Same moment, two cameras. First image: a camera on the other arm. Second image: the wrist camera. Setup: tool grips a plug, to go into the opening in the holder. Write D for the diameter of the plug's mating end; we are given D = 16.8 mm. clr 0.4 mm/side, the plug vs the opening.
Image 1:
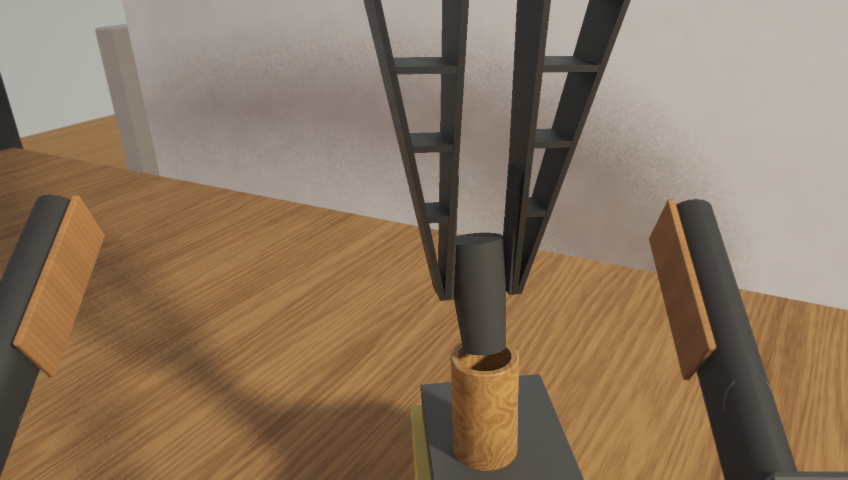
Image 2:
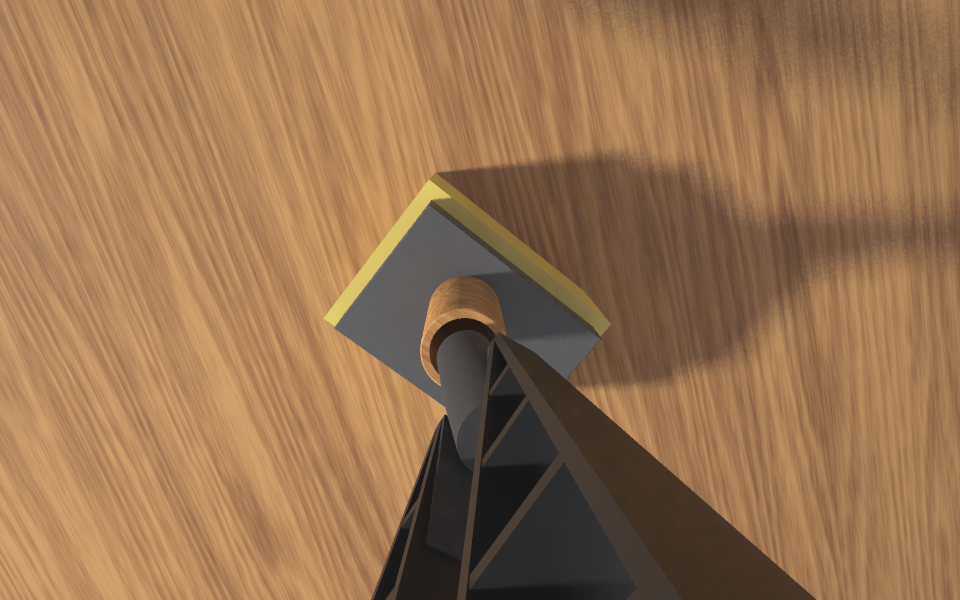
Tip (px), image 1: (484, 347)
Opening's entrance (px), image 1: (484, 355)
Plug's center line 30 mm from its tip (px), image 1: (476, 257)
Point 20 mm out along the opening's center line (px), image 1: (483, 301)
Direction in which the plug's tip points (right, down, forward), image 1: [0.10, 0.98, 0.20]
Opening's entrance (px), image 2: (464, 351)
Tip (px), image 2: (464, 356)
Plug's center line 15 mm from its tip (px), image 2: (478, 385)
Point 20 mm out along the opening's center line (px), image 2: (464, 382)
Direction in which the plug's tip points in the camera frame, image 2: [-0.23, -0.35, 0.91]
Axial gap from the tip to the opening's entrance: 3 mm
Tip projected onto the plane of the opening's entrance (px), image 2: (464, 352)
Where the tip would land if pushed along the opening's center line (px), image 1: (484, 355)
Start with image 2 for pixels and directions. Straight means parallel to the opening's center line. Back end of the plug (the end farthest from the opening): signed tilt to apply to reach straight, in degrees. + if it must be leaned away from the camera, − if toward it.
-6°
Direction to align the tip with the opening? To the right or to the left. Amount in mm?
0 mm
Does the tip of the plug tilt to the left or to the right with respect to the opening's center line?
Left
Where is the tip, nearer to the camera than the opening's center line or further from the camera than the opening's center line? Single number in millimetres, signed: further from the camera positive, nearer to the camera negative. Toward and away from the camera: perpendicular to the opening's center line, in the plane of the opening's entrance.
0
